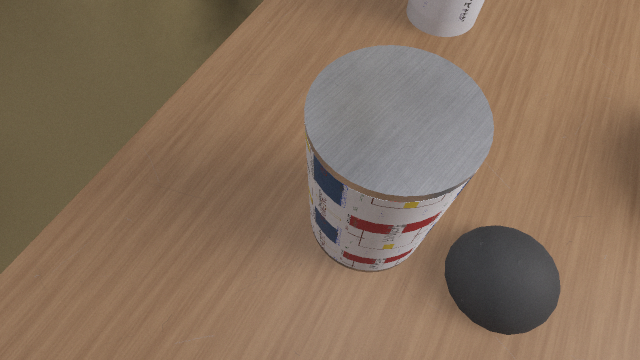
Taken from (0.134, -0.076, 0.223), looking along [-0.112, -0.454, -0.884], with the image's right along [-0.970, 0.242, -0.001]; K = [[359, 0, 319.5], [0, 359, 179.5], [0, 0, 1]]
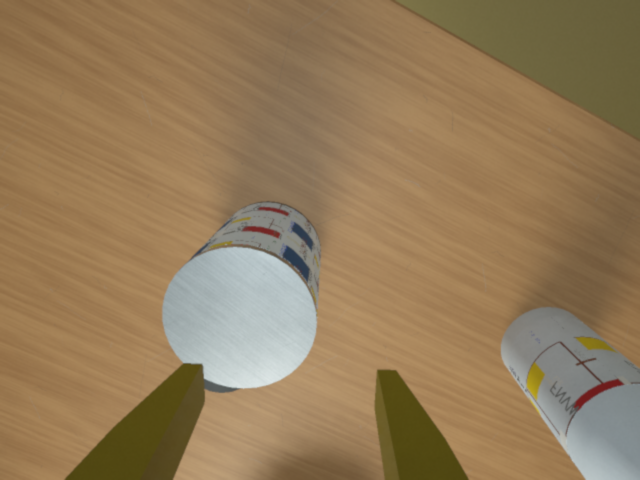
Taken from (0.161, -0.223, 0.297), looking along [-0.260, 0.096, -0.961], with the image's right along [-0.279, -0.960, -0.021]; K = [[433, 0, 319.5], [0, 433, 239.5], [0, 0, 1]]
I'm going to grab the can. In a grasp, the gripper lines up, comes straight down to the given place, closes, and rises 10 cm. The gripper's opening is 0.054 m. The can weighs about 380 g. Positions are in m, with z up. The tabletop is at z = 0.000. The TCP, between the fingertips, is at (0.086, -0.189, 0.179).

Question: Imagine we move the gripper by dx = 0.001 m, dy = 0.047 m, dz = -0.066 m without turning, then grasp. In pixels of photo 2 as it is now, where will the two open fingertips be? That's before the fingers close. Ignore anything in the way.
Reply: (149, 320) and (264, 324)

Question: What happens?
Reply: The fingers miss it, and close on air.

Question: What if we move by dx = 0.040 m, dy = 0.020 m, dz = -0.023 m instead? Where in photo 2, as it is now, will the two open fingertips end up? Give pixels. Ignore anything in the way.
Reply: (129, 259) and (284, 263)

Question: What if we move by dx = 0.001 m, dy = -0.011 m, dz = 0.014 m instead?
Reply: (226, 400) and (418, 407)

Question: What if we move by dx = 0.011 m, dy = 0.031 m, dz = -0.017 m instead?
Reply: (124, 349) and (277, 354)
